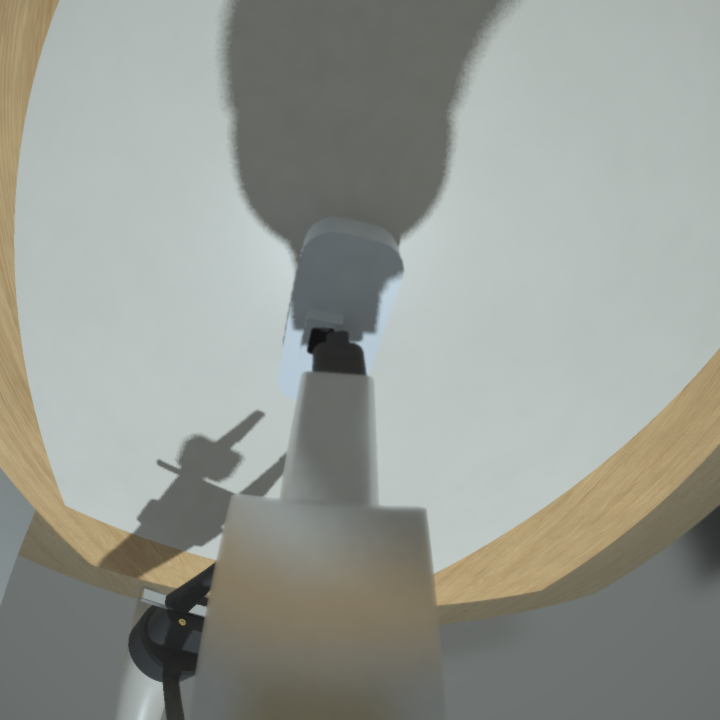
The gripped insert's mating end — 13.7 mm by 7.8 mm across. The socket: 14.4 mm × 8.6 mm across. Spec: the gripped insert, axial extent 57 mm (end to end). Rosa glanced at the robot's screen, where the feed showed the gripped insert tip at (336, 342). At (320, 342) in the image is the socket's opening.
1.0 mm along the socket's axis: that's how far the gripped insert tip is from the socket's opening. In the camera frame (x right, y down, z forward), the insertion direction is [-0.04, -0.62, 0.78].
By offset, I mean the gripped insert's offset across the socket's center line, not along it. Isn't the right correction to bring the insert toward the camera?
No

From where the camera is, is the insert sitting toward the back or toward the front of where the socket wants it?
front

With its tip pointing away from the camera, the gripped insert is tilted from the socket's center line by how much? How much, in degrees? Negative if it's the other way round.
-1

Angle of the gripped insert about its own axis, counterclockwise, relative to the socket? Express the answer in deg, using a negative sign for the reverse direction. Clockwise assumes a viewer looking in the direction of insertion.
10

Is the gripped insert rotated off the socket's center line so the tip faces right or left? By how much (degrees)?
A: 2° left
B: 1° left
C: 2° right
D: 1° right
A

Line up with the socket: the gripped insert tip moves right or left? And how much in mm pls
Left, 6 mm

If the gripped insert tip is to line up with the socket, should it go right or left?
Left
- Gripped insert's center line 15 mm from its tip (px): (337, 369)
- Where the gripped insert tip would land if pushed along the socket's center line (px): (336, 341)
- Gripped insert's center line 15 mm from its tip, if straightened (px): (336, 369)
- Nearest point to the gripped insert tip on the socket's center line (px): (319, 344)
